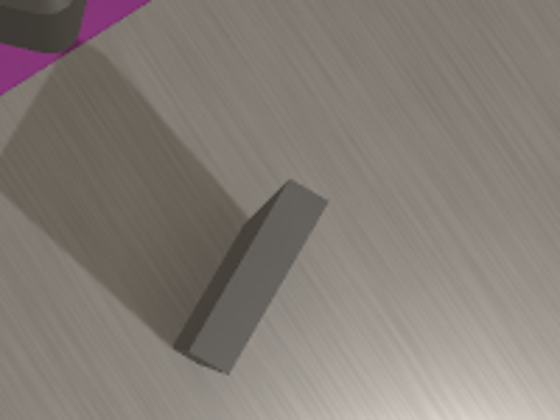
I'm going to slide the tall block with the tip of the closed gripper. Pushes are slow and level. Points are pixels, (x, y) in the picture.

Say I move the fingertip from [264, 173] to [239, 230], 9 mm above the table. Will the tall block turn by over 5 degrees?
No
